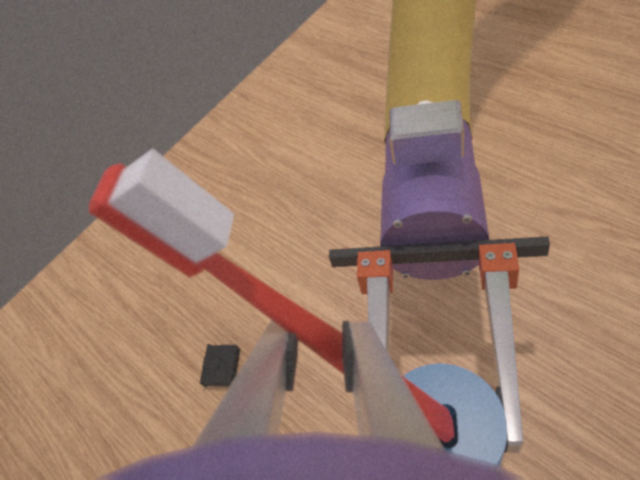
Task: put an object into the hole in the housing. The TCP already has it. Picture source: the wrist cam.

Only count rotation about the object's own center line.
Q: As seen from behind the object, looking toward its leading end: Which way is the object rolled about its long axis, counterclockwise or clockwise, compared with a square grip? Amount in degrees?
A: 3° clockwise
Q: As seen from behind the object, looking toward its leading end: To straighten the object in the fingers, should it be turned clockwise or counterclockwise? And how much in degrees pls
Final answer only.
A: 3° counterclockwise
